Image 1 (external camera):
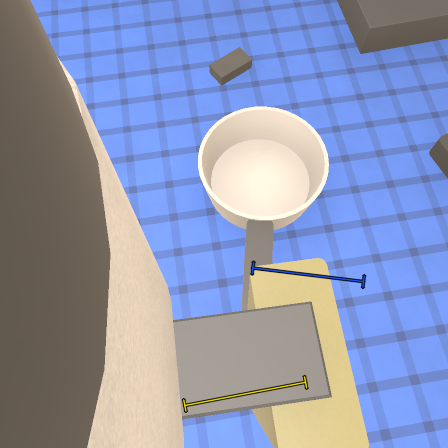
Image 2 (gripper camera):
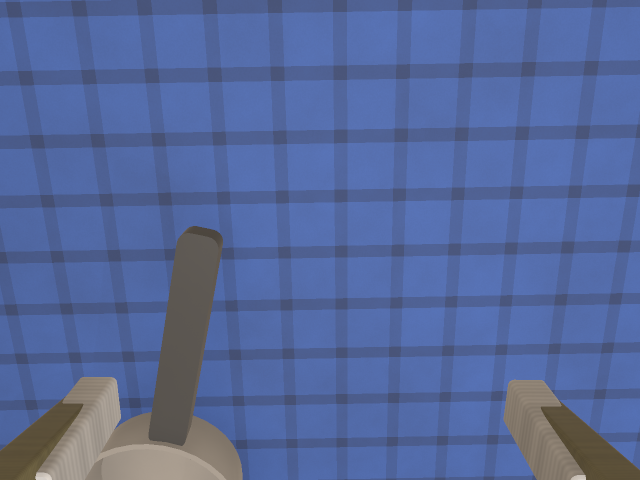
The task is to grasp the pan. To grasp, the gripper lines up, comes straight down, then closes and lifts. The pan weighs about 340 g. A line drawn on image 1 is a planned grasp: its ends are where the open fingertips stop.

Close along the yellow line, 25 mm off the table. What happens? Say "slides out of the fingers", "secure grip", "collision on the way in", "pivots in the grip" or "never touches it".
slides out of the fingers
